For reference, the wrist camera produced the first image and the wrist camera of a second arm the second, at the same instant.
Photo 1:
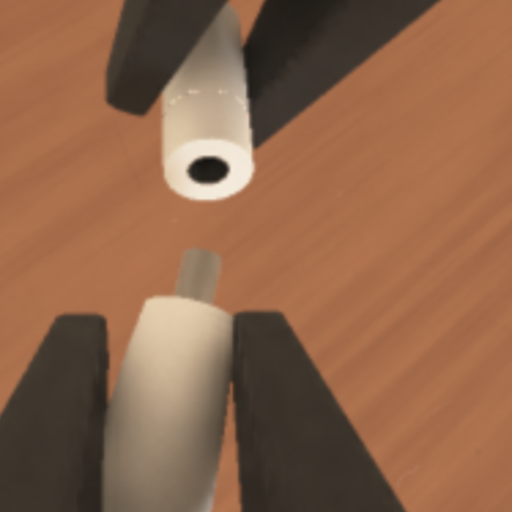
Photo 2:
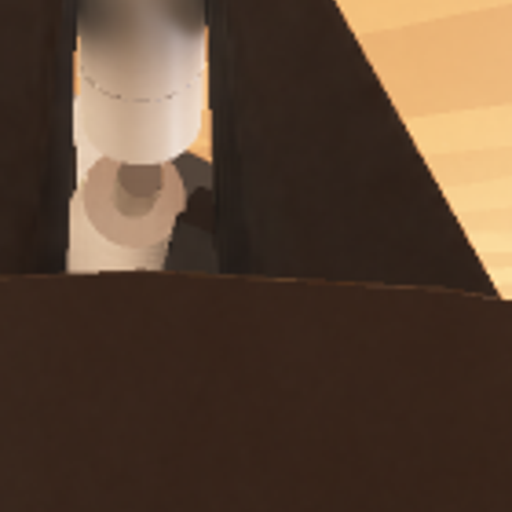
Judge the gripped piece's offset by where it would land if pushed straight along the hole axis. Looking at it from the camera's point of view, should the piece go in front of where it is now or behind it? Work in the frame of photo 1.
front

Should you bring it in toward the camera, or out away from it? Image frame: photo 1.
In toward the camera

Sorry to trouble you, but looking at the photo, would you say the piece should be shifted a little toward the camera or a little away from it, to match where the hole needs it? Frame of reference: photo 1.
toward

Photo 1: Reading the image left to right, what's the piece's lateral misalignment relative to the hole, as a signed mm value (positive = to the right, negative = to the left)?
-1 mm

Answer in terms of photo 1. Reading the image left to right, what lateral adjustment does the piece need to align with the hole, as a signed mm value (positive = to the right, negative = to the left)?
+1 mm

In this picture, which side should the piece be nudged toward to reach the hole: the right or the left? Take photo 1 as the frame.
It should be nudged toward the right.

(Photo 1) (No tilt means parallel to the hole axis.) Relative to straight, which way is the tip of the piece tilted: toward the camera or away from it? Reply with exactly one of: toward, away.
toward

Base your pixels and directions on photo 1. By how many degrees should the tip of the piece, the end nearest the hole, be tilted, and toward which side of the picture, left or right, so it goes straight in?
15° to the left
